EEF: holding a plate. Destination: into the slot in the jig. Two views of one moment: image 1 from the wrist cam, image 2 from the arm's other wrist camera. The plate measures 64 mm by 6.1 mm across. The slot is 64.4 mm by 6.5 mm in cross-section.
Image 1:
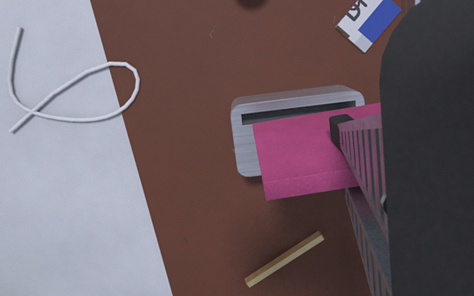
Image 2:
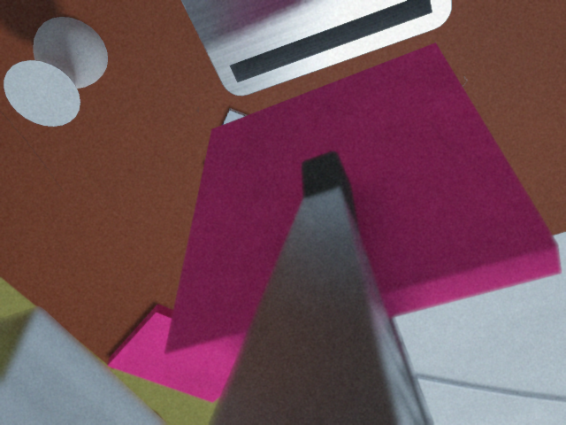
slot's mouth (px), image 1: (298, 112)
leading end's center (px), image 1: (317, 118)
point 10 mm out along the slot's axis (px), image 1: (301, 116)
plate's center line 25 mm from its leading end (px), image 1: (329, 132)
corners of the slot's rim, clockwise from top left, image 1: (240, 114), (355, 100), (356, 111), (242, 125)
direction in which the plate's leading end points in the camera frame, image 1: [-0.01, -0.29, 0.96]
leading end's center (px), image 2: (321, 97)
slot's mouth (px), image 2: (327, 39)
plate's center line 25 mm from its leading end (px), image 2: (327, 146)
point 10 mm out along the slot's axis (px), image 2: (330, 53)
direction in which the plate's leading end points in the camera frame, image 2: [0.00, -0.63, 0.78]
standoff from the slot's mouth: 30.4 mm
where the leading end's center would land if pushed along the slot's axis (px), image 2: (314, 50)
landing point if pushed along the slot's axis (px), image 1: (307, 108)
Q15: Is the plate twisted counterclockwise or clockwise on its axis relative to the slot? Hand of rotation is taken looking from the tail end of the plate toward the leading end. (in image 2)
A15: counterclockwise
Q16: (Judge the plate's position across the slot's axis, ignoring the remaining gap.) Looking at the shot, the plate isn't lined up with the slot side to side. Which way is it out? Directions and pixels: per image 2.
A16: Left
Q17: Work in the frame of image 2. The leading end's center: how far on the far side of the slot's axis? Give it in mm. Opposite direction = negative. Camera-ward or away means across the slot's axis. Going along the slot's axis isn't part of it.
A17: 2.5
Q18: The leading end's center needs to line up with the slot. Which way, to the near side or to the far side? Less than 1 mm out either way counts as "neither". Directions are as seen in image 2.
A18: near side
